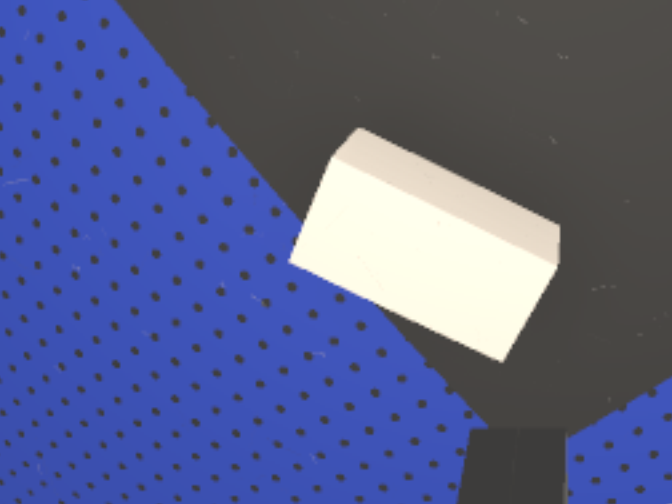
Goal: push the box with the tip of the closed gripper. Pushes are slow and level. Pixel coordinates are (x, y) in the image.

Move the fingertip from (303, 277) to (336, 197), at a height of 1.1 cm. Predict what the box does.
It slides, and turns clockwise by about 25° (seen from above).

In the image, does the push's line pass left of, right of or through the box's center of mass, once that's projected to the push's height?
Left of it

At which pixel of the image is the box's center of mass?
(428, 242)
